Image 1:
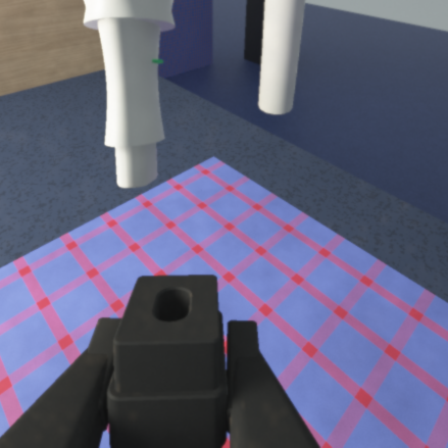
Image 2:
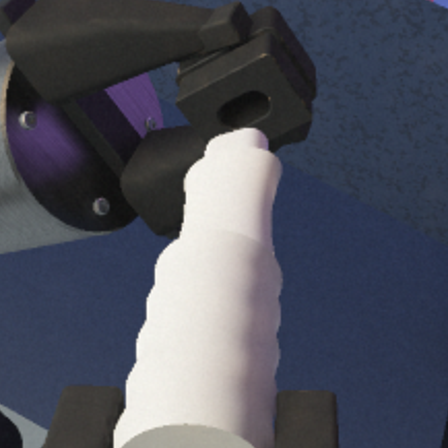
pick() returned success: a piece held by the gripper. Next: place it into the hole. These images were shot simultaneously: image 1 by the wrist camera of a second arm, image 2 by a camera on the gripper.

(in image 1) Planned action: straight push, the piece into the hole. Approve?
Not yet. Roll the piece 10.9° counterclockwise, as seen from its tail end. Shift the piece 7.6 mm right and 6.6 mm to the near side. Then guide it straight in.

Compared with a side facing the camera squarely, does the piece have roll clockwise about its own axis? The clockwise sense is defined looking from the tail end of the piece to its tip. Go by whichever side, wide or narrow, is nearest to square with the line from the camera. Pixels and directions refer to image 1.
yes
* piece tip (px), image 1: (138, 181)
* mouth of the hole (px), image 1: (172, 302)
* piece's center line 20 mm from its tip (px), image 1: (134, 98)
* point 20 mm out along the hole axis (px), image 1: (171, 222)
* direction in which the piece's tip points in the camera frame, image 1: [0.01, 0.99, 0.14]
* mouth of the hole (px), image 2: (244, 110)
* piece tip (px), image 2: (237, 145)
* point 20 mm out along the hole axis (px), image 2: (239, 160)
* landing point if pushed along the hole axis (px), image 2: (244, 75)
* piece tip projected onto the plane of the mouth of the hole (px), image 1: (141, 291)
